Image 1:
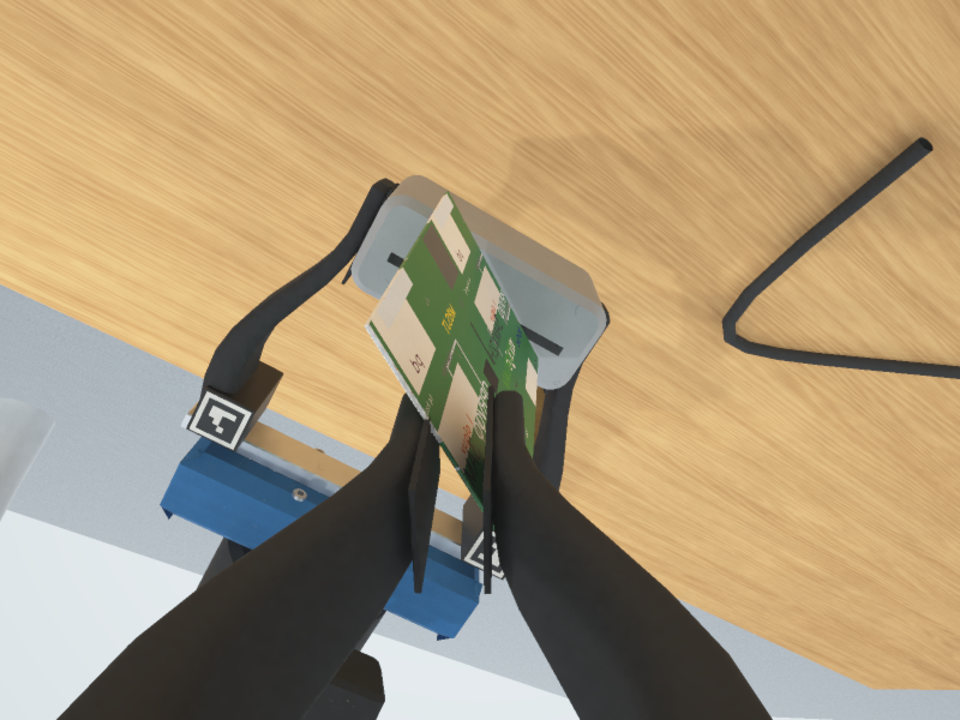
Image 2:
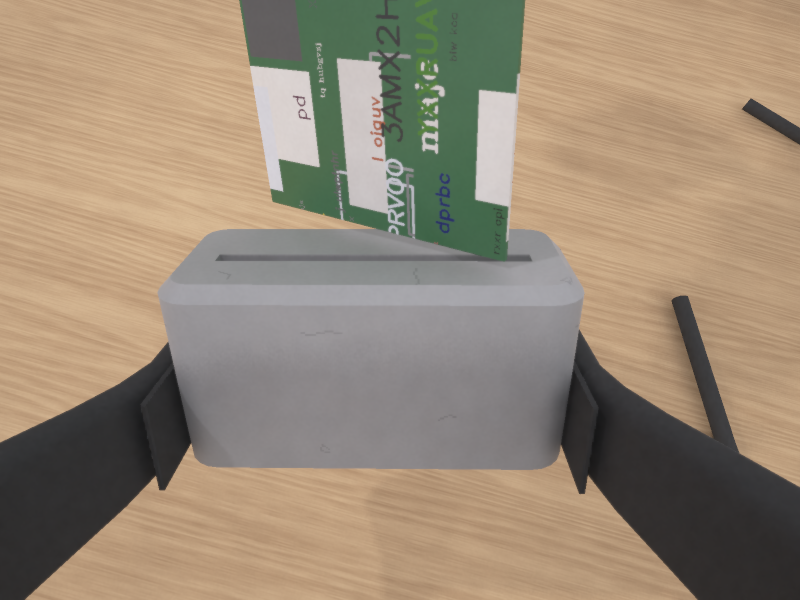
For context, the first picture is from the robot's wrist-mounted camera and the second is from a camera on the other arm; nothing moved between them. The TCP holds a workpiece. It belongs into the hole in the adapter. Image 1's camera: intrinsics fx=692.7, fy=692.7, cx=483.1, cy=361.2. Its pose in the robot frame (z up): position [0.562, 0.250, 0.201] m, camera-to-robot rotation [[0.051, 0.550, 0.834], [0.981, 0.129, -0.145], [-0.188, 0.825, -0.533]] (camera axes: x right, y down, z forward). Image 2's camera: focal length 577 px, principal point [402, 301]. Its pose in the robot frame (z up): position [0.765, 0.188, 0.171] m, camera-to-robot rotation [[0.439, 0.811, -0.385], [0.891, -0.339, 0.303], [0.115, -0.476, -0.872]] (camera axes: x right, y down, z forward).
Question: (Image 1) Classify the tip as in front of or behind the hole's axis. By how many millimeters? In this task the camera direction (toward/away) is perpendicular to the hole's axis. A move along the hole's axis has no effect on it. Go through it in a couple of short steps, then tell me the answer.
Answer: Image 1: tip at [494, 279], hole at [477, 305]
Image 2: tip at [376, 228], hole at [373, 257]
Let g be the gap along the axis, d the offset away from image 1's camera, and s the offset to the right in image 1
s ≈ 4.1 mm
In image 1 it looks -7.7 mm out along the axis: 0.33 g + 0.94 d - 0.03 s = -7.7
In image 2 it looks 5.6 mm out along the axis: 0.92 g - 0.37 d + 0.14 s = 5.6
Solving: g = 1.9 mm, d = -8.7 mm
Answer: in front, 8.7 mm
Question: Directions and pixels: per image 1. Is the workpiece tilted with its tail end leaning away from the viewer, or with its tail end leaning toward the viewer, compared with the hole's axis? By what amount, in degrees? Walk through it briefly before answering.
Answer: If it were straight, the workpiece would be seen about 17° from end-on
It's seen about 21° from end-on
Its tail end leans 21 - 17 = 4° away from the viewer, so its tip points toward the viewer
Answer: away, 4°
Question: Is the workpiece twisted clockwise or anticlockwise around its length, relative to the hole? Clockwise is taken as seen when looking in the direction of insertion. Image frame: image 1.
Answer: clockwise
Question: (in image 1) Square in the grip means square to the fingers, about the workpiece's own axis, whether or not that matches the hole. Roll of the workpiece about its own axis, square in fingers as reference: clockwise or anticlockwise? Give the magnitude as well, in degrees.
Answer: anticlockwise, 27°
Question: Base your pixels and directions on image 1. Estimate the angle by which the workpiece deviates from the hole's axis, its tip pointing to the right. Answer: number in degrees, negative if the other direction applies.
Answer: 3
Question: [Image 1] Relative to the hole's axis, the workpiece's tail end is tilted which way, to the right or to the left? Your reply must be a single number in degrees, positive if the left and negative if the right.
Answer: 3
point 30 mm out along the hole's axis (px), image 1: [472, 345]
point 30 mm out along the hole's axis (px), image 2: [367, 78]
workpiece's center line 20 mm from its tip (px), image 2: [369, 122]
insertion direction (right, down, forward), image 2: [0.01, 0.89, 0.46]
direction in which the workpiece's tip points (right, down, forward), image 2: [0.03, 0.84, 0.53]
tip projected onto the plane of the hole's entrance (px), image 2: [376, 238]
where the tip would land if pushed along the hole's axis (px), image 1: [494, 277]
